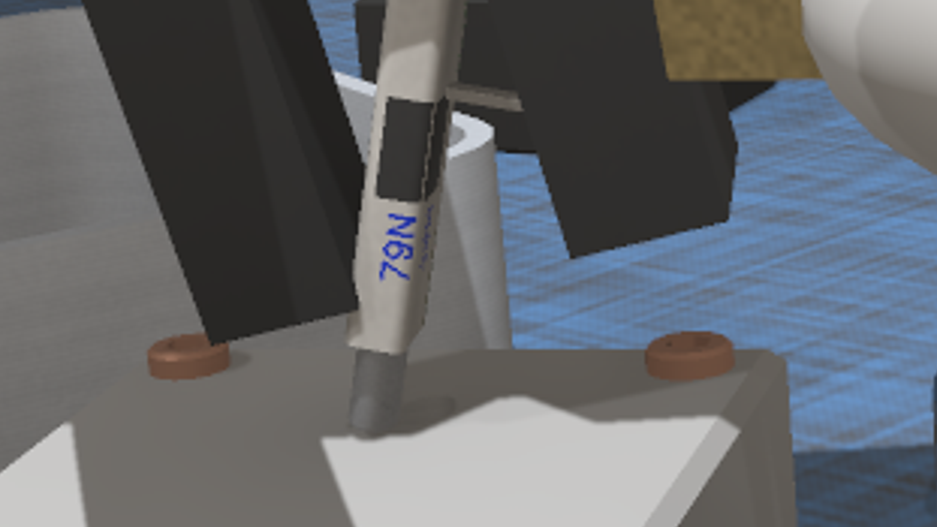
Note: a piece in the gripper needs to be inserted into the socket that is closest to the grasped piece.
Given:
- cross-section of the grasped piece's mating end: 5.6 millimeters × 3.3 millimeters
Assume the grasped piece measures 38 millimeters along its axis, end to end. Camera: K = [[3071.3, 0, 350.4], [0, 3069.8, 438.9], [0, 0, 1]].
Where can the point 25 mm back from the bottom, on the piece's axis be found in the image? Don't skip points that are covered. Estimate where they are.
(421, 50)
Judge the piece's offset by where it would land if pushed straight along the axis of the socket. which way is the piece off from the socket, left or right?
left
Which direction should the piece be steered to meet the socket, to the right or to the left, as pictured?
It should be steered to the right.
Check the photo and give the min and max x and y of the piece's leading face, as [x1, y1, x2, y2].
[347, 406, 399, 432]
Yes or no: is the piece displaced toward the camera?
Yes
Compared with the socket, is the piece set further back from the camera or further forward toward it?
Further forward
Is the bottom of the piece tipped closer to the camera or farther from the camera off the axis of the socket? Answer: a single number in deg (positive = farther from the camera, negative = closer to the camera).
1.7
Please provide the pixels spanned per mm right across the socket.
14.9
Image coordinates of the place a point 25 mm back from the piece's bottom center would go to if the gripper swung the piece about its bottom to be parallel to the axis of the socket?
(334, 47)
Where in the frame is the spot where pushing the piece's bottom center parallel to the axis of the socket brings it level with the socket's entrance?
(374, 429)
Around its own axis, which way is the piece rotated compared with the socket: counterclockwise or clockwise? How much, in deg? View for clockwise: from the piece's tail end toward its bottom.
counterclockwise, 6.5 degrees
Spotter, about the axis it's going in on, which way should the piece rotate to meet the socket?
Clockwise
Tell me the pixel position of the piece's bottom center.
(373, 419)
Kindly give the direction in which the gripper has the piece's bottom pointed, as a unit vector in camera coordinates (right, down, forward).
[-0.12, 0.94, 0.33]
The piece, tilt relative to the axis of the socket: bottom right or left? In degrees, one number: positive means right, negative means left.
-12.8
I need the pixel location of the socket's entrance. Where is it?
(425, 410)
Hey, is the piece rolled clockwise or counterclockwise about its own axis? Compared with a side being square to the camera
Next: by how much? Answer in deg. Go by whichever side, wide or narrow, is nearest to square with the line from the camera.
clockwise, 9.6 degrees
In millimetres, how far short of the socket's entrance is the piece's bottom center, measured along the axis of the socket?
0.7 mm
